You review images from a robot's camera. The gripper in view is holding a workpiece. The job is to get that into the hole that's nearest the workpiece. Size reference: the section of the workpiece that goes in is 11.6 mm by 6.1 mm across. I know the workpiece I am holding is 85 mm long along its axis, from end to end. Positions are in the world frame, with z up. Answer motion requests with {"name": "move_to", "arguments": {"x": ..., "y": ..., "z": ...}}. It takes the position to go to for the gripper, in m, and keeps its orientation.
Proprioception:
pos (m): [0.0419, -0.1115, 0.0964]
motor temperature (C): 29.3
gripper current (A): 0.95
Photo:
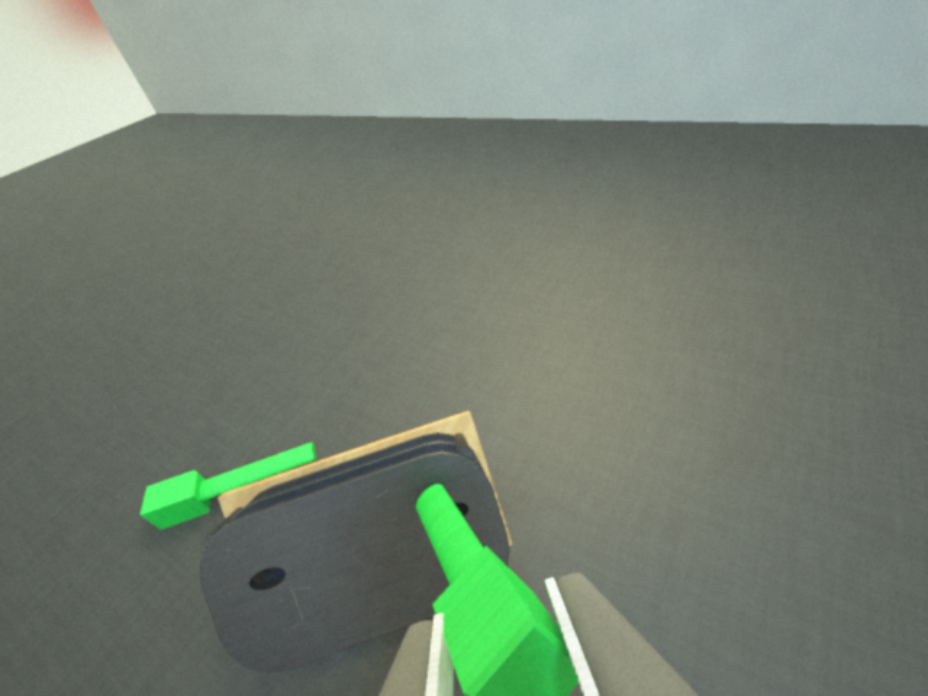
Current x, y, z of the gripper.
[0.0419, -0.1115, 0.0964]
